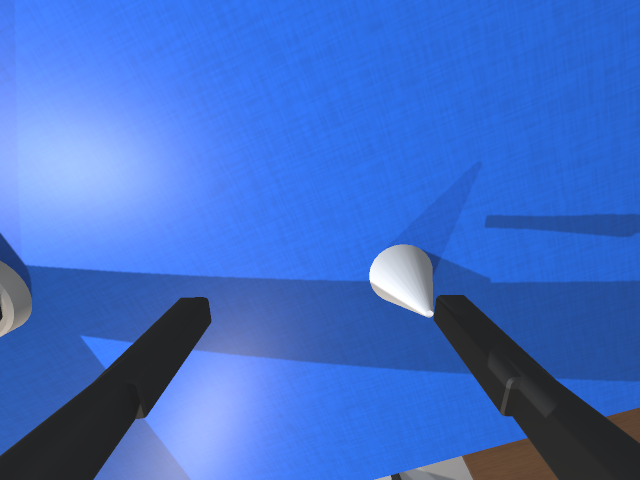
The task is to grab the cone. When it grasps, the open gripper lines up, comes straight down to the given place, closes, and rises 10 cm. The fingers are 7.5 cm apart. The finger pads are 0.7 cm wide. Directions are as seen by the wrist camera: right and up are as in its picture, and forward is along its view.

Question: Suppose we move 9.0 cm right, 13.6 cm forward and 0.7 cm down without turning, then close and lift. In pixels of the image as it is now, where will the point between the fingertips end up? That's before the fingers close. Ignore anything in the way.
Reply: (425, 275)

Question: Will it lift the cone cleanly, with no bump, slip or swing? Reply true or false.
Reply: false

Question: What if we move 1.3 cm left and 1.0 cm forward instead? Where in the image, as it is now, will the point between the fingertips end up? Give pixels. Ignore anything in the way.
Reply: (288, 301)
